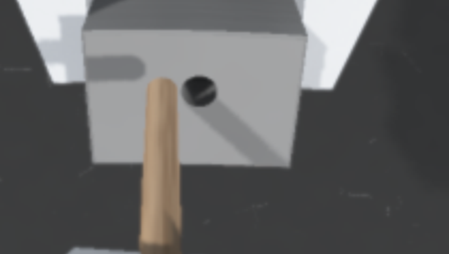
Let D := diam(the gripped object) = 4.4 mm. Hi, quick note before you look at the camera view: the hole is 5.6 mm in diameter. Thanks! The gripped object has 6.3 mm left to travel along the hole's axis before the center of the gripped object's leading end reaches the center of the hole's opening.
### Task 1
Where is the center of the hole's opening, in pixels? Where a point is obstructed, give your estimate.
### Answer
x=199, y=91
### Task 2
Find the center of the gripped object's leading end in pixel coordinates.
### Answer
x=162, y=90
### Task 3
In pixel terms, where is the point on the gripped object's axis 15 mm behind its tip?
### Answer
x=161, y=155
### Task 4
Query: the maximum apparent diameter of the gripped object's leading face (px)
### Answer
31
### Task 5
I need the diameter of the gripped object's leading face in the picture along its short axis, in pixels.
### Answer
25
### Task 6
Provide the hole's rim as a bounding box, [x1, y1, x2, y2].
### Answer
[180, 75, 217, 106]
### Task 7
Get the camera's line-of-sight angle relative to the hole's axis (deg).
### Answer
29.4
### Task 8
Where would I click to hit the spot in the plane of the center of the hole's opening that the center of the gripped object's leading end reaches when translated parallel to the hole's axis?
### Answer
x=163, y=70
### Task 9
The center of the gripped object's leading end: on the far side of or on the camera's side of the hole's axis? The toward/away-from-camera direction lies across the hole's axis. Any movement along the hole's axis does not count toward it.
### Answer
Camera's side
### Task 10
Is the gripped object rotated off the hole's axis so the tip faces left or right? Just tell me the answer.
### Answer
Left
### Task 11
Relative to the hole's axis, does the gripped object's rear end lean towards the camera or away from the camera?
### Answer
Away
